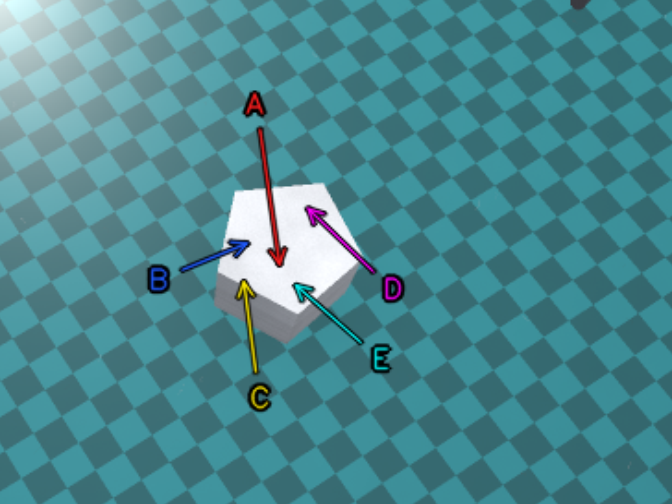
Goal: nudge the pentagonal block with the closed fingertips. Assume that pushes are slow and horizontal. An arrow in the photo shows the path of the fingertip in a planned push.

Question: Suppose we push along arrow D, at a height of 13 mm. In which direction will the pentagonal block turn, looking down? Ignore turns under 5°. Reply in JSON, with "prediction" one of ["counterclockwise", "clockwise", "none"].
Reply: {"prediction": "counterclockwise"}
